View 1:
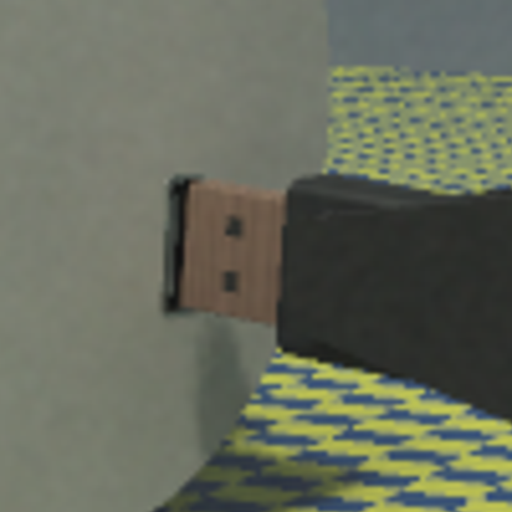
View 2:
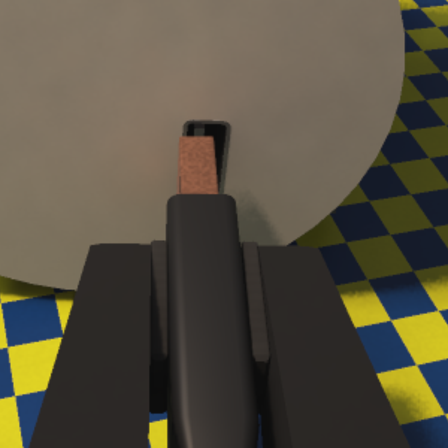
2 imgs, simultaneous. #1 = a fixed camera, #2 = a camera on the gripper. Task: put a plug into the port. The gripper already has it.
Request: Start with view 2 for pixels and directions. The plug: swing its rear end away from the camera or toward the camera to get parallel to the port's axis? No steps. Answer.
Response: toward
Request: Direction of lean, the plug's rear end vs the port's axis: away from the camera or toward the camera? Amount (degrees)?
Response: away, 2.8°
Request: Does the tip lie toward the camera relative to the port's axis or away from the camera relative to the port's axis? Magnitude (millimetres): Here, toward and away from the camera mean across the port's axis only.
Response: toward, 0.8 mm
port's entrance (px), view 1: (183, 245)
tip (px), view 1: (196, 242)
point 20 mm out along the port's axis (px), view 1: (359, 269)
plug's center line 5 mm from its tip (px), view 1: (240, 250)
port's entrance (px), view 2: (203, 159)
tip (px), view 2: (194, 168)
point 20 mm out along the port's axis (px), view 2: (210, 273)
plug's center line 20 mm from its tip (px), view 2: (201, 291)
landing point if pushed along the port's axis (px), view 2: (193, 155)
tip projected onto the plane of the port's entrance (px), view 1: (175, 239)
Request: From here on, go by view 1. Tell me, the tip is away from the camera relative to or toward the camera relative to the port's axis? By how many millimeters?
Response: toward, 1.5 mm
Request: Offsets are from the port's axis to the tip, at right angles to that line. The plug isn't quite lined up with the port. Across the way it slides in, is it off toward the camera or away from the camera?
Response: toward
